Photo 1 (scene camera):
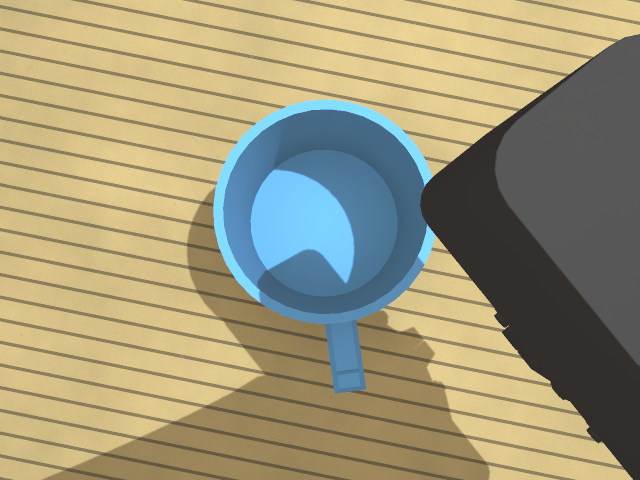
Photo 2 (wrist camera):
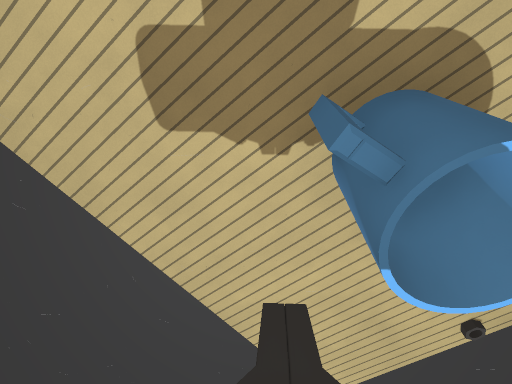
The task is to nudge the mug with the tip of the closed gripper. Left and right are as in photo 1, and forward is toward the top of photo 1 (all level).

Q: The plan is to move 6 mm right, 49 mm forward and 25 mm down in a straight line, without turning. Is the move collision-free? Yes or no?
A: Yes
